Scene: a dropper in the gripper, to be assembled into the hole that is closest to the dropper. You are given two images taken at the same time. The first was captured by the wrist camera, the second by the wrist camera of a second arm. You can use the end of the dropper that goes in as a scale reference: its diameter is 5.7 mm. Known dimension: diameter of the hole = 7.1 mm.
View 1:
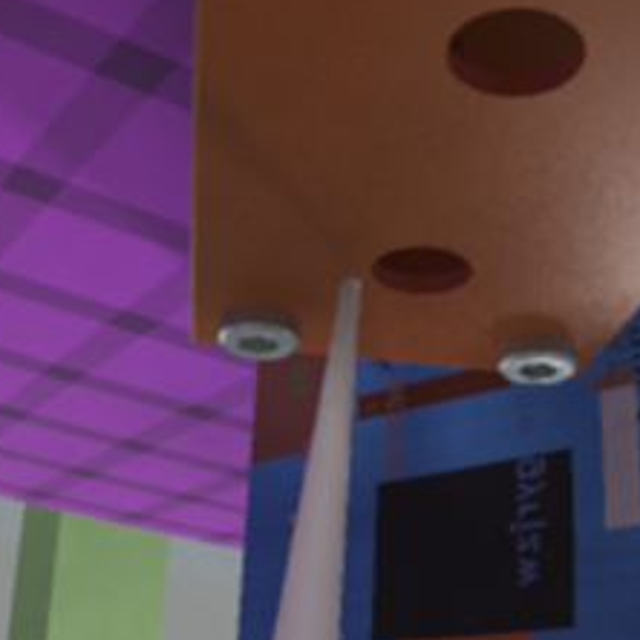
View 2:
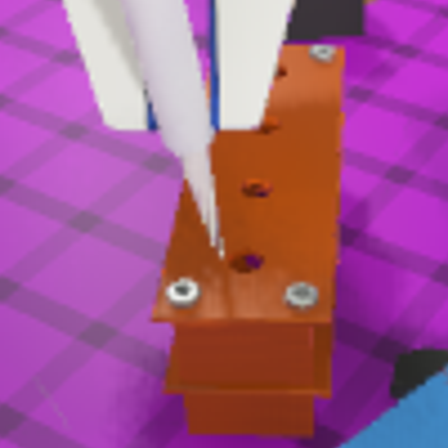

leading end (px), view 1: (351, 280)
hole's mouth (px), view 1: (422, 271)
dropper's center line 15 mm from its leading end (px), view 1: (323, 501)
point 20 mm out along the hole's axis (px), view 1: (417, 558)
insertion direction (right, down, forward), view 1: [0.05, -0.92, 0.39]
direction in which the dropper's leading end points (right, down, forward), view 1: [0.13, -0.98, 0.13]
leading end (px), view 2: (220, 255)
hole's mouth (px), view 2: (245, 261)
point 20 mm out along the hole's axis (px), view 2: (239, 179)
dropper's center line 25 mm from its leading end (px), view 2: (199, 176)
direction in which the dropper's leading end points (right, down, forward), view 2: [0.04, 0.54, 0.84]
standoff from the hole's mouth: 1.3 mm
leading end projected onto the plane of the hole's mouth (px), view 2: (220, 260)
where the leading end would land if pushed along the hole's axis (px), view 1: (352, 263)

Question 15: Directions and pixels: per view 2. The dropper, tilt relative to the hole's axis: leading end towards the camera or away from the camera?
away

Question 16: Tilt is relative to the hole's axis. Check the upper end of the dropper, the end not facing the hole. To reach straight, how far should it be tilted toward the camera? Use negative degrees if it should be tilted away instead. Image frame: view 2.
-15°

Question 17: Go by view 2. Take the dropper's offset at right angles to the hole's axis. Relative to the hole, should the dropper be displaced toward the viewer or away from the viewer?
Toward the viewer

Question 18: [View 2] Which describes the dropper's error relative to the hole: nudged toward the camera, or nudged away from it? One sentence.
It's nudged away from the camera.

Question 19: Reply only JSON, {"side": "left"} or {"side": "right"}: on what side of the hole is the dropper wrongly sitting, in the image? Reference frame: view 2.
{"side": "left"}

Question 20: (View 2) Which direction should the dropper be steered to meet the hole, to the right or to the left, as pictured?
It should be steered to the right.

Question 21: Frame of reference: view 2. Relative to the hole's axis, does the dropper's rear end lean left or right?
left

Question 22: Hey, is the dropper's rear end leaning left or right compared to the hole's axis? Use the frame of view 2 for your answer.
left
